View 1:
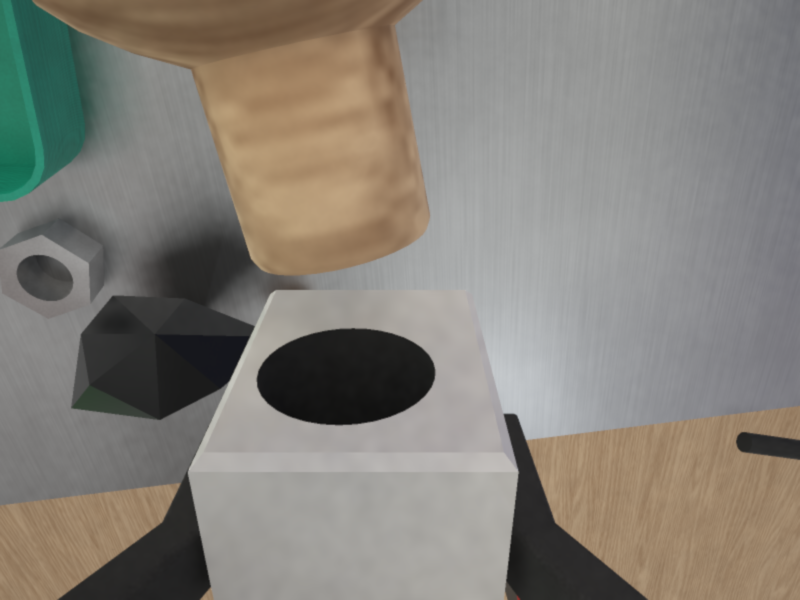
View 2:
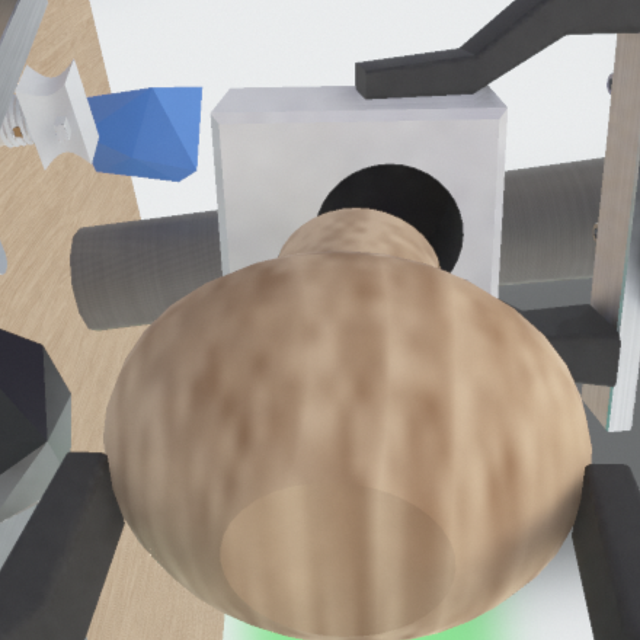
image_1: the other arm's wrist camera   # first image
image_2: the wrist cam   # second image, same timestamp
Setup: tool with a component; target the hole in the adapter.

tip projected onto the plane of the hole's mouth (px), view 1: [347, 351]
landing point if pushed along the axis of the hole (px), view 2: [357, 238]
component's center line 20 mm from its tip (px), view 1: [307, 100]
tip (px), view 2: [357, 277]
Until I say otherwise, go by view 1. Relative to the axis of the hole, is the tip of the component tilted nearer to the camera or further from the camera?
nearer
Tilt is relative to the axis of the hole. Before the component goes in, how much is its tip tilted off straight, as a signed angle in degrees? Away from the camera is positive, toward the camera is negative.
-4°
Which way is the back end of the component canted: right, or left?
It's canted left.
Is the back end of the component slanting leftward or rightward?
It slants leftward.
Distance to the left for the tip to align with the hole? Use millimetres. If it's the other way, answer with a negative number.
0
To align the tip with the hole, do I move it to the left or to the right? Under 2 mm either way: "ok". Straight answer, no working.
ok
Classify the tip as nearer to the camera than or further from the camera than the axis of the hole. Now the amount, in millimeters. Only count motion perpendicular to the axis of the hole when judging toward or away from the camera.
further, 6 mm
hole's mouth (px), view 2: [388, 236]
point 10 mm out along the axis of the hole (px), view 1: [344, 311]
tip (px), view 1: [342, 241]
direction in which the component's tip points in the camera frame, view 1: [0.20, 0.90, 0.39]
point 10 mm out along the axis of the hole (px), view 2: [390, 256]
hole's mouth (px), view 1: [347, 370]
